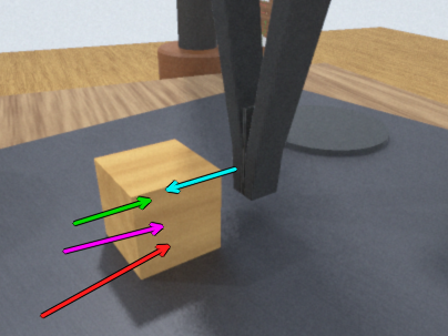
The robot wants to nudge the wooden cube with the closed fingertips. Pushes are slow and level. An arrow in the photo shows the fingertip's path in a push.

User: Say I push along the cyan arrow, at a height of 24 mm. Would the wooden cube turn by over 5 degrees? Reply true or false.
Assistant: false
